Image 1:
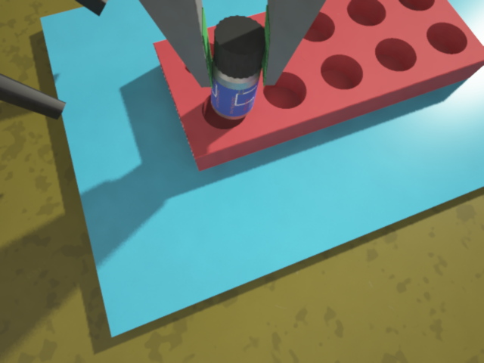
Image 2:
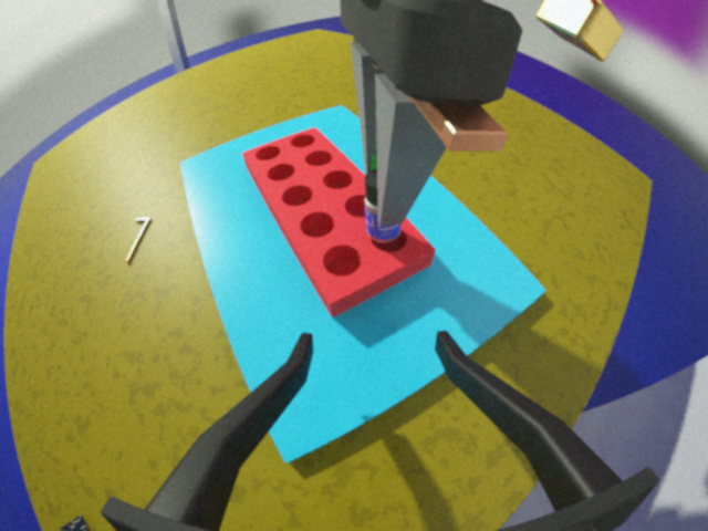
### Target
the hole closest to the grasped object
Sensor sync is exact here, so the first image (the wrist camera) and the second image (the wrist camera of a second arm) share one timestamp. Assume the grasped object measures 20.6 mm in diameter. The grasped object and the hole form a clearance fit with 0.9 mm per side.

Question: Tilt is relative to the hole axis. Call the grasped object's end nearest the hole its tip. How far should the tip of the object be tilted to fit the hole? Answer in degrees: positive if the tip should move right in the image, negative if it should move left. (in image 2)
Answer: -5°
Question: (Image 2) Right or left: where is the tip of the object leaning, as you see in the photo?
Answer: right
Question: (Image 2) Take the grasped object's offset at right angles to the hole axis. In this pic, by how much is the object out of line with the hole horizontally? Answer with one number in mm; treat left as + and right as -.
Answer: +3.3 mm
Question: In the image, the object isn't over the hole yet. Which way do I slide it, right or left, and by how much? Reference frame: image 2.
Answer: Right, 3.3 mm
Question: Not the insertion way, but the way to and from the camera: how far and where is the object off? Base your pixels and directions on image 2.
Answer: 2.7 mm too far from the camera
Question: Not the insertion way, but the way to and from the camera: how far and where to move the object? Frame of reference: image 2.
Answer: 2.7 mm closer to the camera
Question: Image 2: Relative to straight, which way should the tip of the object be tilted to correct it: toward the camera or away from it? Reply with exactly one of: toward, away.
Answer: away
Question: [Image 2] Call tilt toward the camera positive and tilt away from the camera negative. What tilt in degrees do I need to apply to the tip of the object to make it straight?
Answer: -4°
